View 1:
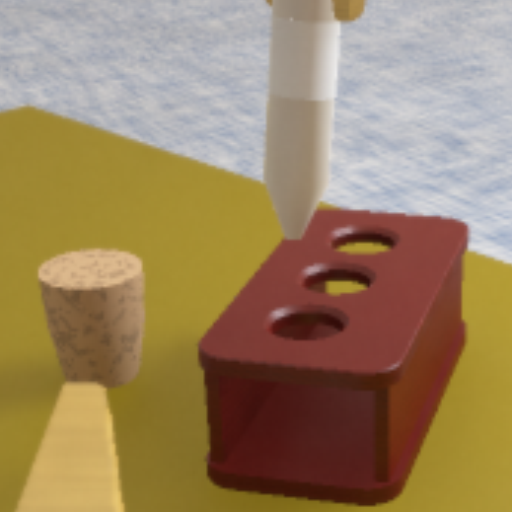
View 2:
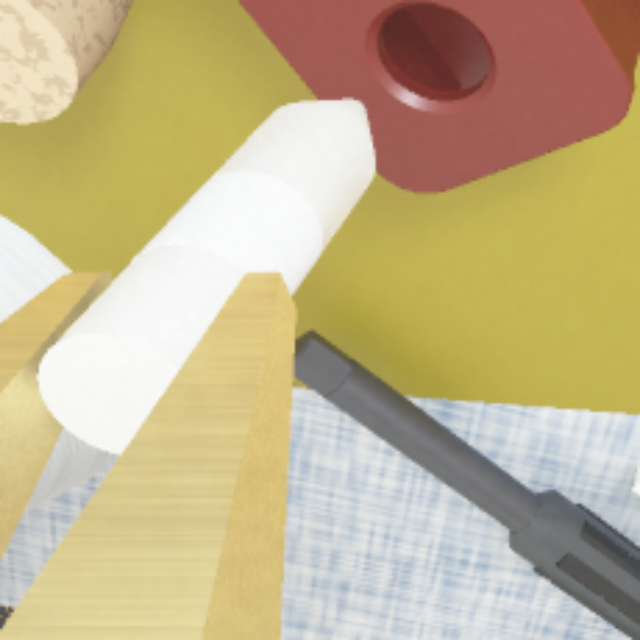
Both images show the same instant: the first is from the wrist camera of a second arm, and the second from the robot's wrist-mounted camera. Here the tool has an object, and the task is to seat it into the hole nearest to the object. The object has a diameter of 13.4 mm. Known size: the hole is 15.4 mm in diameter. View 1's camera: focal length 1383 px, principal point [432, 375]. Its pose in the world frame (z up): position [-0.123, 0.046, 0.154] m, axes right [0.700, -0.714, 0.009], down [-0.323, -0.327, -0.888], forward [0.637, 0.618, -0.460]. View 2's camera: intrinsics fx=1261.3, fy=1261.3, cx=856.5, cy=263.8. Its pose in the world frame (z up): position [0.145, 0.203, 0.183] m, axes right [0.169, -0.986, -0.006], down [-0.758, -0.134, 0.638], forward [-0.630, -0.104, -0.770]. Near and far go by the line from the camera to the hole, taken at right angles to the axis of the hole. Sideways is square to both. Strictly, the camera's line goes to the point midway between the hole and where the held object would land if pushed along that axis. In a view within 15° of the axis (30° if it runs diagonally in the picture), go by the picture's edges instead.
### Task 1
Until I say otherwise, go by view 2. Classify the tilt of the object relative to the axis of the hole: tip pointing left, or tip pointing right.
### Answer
right
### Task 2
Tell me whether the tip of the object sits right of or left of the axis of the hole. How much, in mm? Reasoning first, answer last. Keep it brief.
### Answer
Tip at [352, 111], hole at [431, 59]
Gap along the axis ≈ 16.9 mm
Pushed straight in, it lands at [391, 43]
Its miss has a component of 42.0 px left
Scale that way ≈ 7.8 px/mm
Offset = 42.0 / 7.8 = 5.4 mm
Final answer: left, 5.4 mm
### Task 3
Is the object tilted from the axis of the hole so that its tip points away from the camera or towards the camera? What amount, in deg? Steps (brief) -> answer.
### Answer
If it were straight, the object would be seen about 39° from end-on
It's seen about 32° from end-on
Its back end leans 39 - 32 = 7° towards the camera, so its tip points away from the camera
Final answer: away, 7 deg
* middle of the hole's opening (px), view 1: [306, 321]
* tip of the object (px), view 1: [292, 237]
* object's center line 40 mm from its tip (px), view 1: [304, 40]
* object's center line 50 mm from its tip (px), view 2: [169, 336]
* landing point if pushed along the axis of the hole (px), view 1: [295, 312]
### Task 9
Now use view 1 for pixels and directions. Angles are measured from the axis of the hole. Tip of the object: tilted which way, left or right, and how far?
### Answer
6° to the left
